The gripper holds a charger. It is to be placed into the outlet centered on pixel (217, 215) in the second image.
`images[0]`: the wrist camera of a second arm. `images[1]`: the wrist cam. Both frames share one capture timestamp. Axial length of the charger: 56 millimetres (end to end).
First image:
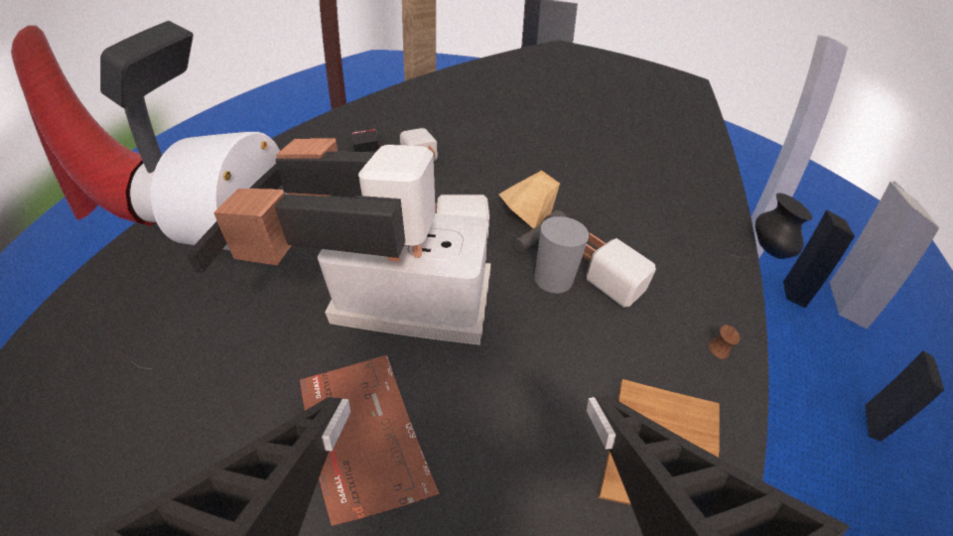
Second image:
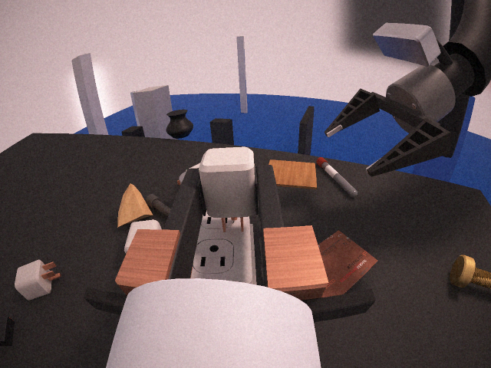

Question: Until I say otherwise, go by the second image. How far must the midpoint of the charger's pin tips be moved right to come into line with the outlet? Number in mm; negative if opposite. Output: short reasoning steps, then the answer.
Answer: Tip at (234, 224), outlet at (217, 215)
Gap along the axis ≈ 2.1 mm
Pushed straight in, it lands at (234, 226)
Its miss has a component of 14.9 px right
Scale that way ≈ 1.31 px/mm
Offset = 14.9 / 1.31 = 11.4 mm
Final answer: -11.4
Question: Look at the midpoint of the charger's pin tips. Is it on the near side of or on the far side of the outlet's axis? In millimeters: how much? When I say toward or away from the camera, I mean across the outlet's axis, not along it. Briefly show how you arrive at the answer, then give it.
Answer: The second image: tip at (234, 224), outlet at (217, 215)
The first image: tip at (406, 253), outlet at (435, 243)
Let g be the gap along the axis, d the offset away from the second image's camera, and s the offset to the right in the second image
s ≈ 11.3 mm
In the second image it looks -8.3 mm out along the axis: 0.75 g + 0.66 d - 0.03 s = -8.3
In the first image it looks -15.5 mm across the axis (right is positive): 1.0 d - 0.09 s = -15.5
Solving: g = 2.1 mm, d = -14.5 mm
Final answer: near side, 14.5 mm
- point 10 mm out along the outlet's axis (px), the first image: (435, 228)
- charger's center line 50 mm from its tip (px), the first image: (397, 169)
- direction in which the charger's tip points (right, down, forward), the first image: [-0.03, 0.73, 0.68]
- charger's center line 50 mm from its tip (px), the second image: (227, 164)
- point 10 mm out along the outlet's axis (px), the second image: (216, 205)
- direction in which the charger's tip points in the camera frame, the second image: [0.05, 0.83, 0.56]
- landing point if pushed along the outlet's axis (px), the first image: (407, 256)
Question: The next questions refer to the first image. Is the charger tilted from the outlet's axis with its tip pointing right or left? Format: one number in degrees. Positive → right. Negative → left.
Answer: 0
